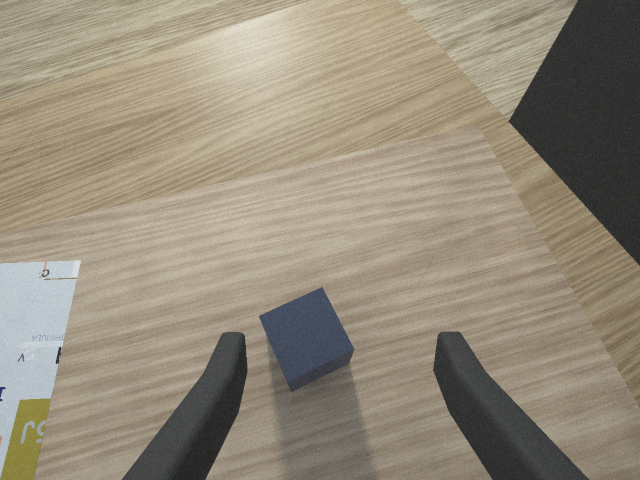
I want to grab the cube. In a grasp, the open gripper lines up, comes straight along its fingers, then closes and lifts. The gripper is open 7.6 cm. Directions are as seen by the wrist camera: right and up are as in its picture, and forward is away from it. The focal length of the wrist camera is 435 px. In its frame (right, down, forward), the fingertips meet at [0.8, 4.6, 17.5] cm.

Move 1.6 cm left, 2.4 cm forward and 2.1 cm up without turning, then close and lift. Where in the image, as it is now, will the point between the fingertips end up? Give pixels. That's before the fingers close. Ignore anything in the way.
[302, 293]

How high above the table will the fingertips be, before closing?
3.9 cm

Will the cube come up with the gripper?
No.

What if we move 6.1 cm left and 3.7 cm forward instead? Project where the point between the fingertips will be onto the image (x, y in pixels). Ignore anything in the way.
[211, 333]

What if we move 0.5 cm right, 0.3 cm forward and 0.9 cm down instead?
[351, 373]

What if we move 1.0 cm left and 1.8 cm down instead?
[315, 397]

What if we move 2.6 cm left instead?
[277, 353]

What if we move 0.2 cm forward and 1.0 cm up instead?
[340, 326]

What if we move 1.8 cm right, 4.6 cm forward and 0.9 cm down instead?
[372, 346]

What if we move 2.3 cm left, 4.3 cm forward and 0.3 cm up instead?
[290, 326]

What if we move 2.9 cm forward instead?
[338, 337]
